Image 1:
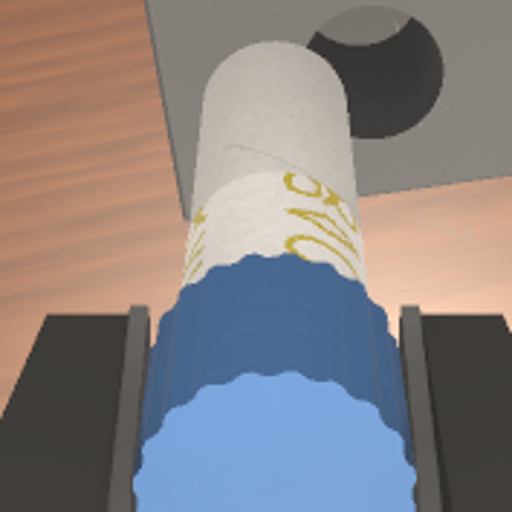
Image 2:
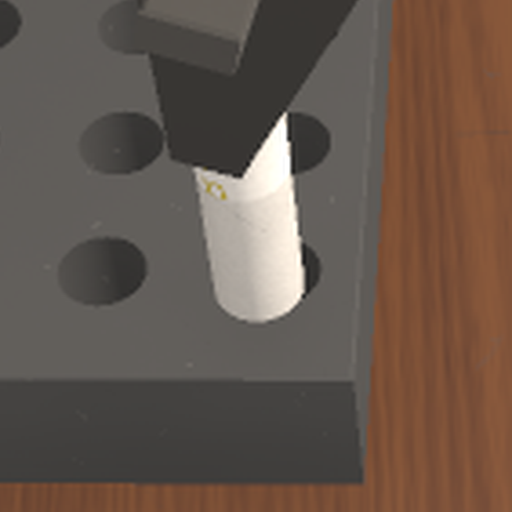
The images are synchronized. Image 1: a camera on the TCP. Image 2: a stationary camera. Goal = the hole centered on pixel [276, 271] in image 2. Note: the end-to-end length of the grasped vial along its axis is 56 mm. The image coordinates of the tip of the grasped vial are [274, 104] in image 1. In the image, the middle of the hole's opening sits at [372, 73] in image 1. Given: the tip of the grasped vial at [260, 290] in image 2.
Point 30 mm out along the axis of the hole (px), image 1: [395, 220]
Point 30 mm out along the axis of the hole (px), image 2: [258, 139]
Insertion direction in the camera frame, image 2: [0.01, 0.63, 0.78]
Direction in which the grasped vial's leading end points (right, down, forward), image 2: [0.01, 0.63, 0.78]
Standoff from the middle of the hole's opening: 0.7 cm
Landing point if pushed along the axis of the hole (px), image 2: [264, 319]
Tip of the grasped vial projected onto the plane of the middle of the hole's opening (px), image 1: [274, 75]
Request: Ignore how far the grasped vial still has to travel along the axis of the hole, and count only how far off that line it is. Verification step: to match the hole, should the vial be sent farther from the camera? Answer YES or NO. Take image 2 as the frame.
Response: YES
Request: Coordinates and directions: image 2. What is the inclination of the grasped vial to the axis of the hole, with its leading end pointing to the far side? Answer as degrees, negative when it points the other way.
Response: 0.0
